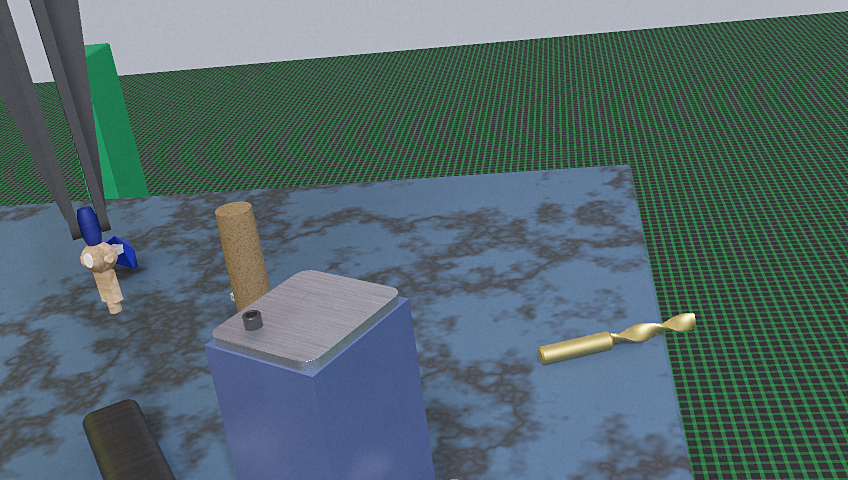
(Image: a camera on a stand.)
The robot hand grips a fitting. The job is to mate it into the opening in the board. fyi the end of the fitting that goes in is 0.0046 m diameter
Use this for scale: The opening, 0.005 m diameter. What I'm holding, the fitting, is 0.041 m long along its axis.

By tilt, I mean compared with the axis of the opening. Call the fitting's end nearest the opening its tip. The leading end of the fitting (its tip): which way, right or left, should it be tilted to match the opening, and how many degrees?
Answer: Left, 2°
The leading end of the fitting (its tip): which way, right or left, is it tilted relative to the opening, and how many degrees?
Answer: Right, 2°
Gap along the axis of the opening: 24.2 mm
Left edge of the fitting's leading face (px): (110, 313)
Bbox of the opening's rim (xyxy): [245, 311, 257, 317]
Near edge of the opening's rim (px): (252, 316)
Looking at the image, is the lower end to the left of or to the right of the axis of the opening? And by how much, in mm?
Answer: Left, 49.5 mm
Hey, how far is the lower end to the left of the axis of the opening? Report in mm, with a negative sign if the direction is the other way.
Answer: 49.5
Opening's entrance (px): (251, 314)
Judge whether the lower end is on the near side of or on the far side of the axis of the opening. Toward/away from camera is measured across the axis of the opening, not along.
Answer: Near side
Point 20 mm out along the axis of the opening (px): (241, 271)
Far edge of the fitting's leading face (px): (116, 309)
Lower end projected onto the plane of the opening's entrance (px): (132, 365)
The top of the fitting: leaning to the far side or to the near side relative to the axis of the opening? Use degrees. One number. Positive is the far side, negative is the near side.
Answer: 8
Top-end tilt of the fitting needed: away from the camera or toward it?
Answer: The top end needs tilting 8° toward the camera.
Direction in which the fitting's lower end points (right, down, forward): [0.19, 0.93, 0.30]
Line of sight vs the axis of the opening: 63°
